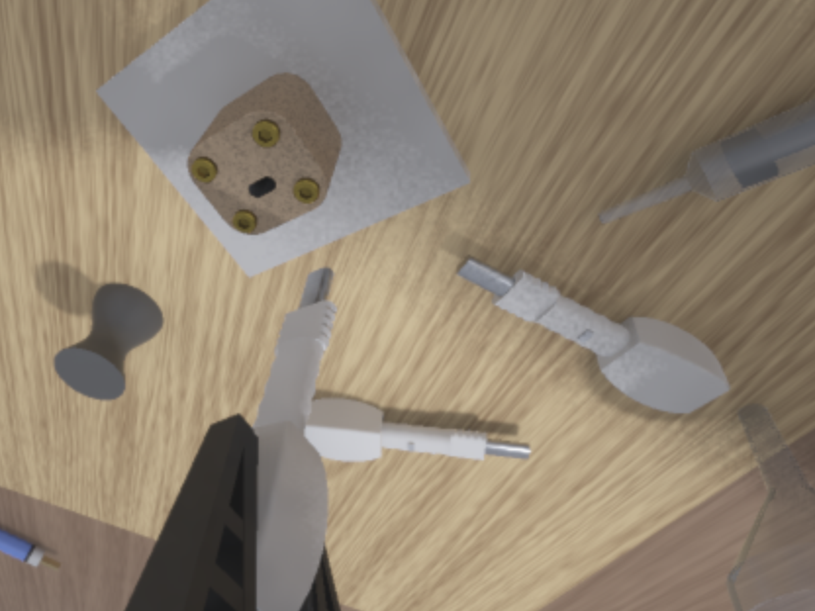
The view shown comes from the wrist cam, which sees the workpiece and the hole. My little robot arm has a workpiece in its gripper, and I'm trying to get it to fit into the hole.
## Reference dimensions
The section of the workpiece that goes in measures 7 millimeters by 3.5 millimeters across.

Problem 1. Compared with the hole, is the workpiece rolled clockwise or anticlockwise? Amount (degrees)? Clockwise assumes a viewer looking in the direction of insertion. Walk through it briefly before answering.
Across its tip, its midline runs from (309, 278) to (332, 269)
Matched to the hole, that would run from (309, 279) to (332, 269)
So it's rolled about 1° clockwise
=> clockwise, 1°
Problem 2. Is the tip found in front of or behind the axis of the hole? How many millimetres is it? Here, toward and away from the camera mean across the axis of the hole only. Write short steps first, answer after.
Tip at (320, 274), hole at (262, 187)
Gap along the axis ≈ 4.3 mm
Pushed straight in, it lands at (323, 263)
Its miss has a component of 51.1 px away from the viewer
Scale that way ≈ 3.37 px/mm
Offset = 51.1 / 3.37 = 15.2 mm
=> behind, 15.2 mm
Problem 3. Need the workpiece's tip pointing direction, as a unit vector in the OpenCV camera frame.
[0.24, -0.63, 0.74]
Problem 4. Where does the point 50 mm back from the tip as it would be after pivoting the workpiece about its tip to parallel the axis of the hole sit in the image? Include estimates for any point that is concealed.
(274, 444)
